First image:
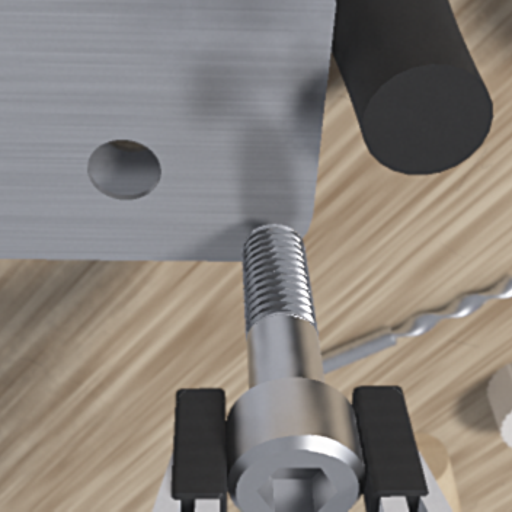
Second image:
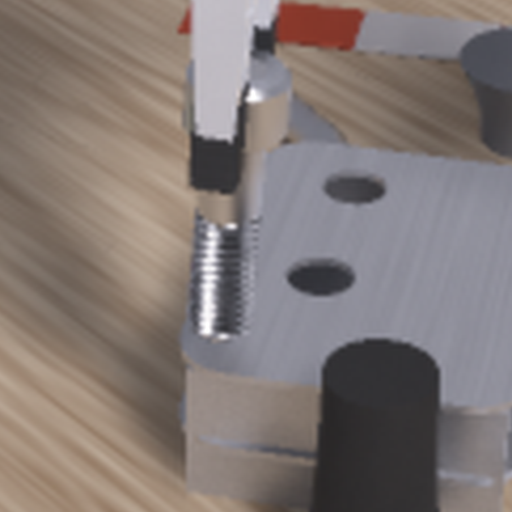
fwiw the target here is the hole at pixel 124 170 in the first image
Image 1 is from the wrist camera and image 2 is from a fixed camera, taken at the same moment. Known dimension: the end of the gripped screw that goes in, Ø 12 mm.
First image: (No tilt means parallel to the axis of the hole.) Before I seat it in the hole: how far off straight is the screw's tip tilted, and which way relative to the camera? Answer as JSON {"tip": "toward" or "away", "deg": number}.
{"tip": "away", "deg": 3}
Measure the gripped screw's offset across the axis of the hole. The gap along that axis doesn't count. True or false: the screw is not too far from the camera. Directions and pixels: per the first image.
False
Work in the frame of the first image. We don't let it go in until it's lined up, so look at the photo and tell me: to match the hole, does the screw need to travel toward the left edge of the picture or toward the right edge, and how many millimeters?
Toward the left edge, 27.7 mm
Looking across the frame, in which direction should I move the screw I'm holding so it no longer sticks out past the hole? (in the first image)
To the left.
